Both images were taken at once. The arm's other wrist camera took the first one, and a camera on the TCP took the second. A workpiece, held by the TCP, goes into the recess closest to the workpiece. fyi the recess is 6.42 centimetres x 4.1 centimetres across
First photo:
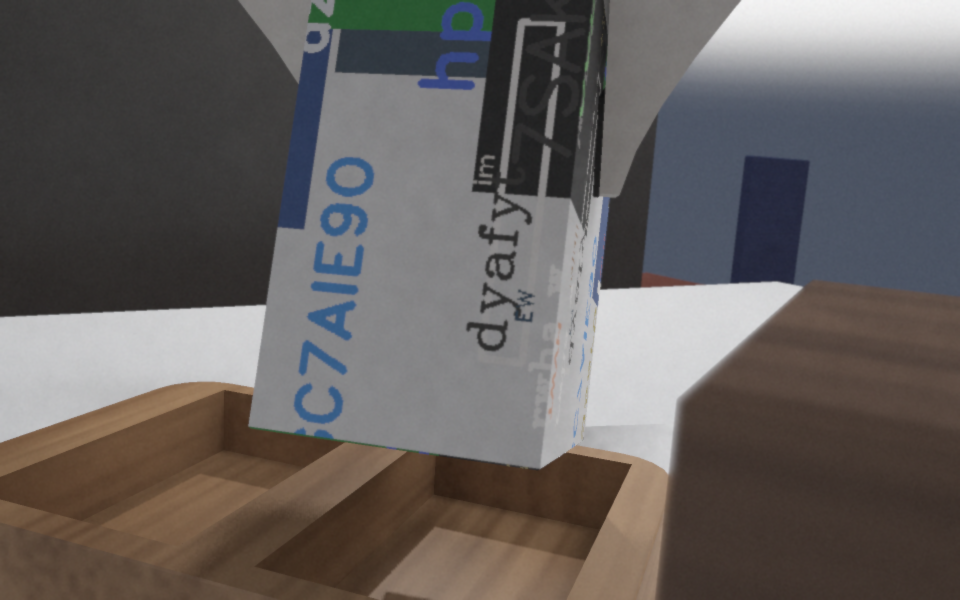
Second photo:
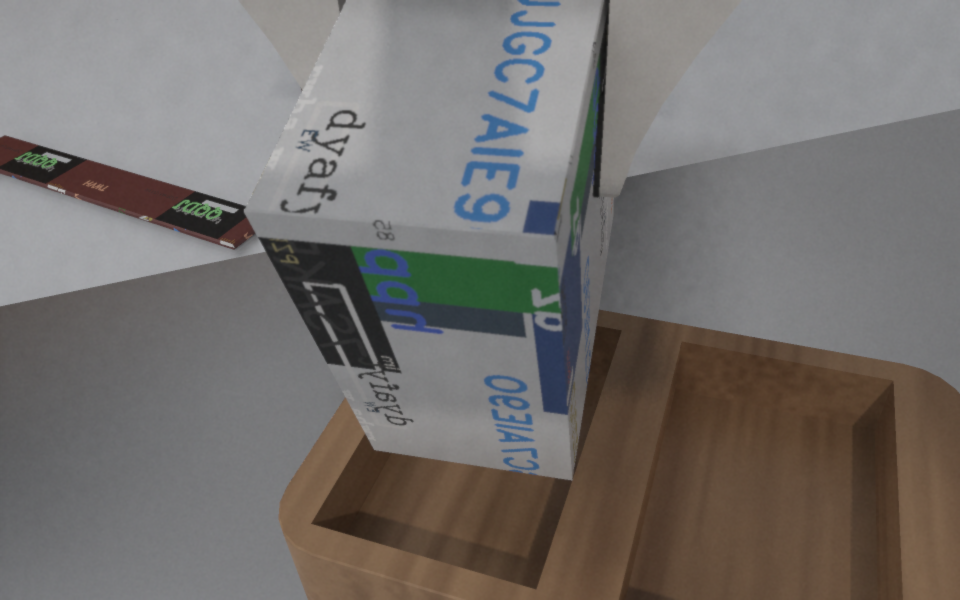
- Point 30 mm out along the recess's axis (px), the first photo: x=487, y=328
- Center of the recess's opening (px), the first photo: x=476, y=506
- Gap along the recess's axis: 0.0153 m
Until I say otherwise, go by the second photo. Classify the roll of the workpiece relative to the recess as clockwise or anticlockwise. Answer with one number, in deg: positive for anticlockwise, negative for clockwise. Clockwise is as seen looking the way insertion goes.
6
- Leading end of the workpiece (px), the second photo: x=503, y=324
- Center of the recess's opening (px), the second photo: x=483, y=416
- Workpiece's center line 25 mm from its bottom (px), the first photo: x=470, y=272
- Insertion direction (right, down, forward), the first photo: [-0.06, 0.98, 0.17]
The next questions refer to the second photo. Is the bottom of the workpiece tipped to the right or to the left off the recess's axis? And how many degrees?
4° right
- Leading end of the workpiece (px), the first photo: x=450, y=436
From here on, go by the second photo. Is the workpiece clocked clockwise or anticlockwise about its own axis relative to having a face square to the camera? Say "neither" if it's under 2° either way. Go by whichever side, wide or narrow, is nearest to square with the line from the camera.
Clockwise
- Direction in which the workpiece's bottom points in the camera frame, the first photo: [-0.12, 0.99, -0.09]
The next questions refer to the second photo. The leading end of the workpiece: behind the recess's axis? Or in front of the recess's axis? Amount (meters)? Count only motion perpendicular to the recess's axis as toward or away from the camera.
0.0094 m behind
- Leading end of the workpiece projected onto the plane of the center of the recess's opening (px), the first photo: x=444, y=531
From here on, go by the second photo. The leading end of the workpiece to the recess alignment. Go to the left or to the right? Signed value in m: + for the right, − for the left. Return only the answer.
-0.0052
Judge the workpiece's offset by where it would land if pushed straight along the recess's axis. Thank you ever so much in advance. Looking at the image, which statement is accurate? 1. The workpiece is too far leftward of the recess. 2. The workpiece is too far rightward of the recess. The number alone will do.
2
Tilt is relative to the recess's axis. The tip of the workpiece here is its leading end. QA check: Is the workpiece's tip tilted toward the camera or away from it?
The tip is tilted 15° away from the camera.
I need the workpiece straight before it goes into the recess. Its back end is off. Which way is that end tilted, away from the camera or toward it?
Toward the camera.
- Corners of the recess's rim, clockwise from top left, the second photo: x=446, y=297, x=621, y=330, x=536, y=589, x=310, y=523
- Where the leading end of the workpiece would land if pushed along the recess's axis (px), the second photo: x=506, y=380
